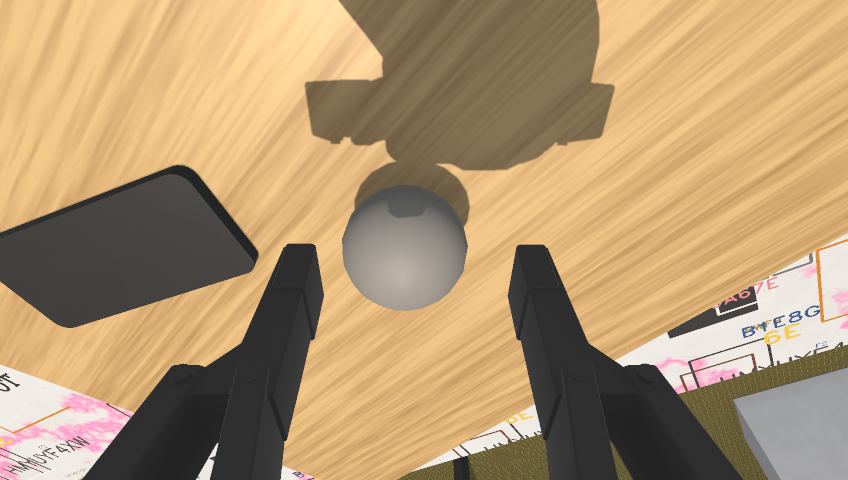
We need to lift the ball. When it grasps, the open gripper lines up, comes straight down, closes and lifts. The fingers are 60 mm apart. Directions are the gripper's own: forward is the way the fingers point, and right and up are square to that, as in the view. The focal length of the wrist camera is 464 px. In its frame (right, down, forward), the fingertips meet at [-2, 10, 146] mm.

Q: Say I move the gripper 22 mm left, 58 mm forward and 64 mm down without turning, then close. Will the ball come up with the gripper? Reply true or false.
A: false

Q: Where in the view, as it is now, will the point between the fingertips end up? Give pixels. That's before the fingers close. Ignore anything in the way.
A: [371, 288]

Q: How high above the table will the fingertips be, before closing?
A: 39 mm
